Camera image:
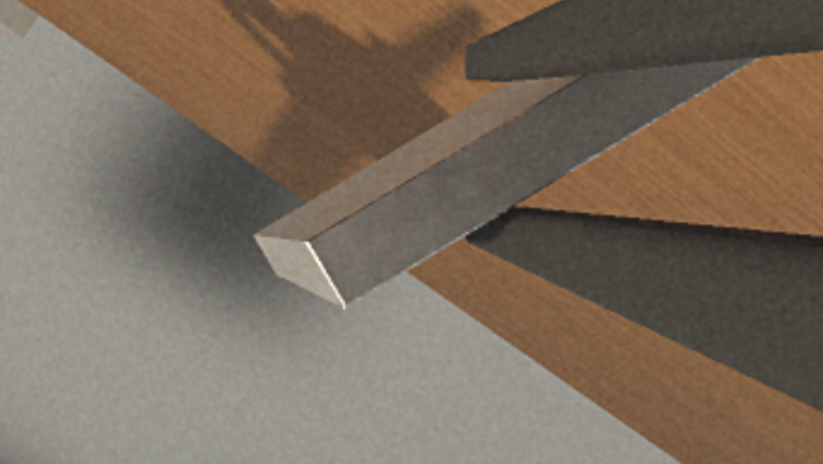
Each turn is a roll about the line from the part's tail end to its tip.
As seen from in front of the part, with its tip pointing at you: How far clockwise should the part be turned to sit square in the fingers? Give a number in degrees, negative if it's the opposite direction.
-30.7

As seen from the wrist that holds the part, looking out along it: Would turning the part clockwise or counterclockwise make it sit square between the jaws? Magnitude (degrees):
30.7° clockwise

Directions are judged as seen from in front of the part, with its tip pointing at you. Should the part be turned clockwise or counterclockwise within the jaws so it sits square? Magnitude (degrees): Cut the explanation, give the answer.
30.7° counterclockwise
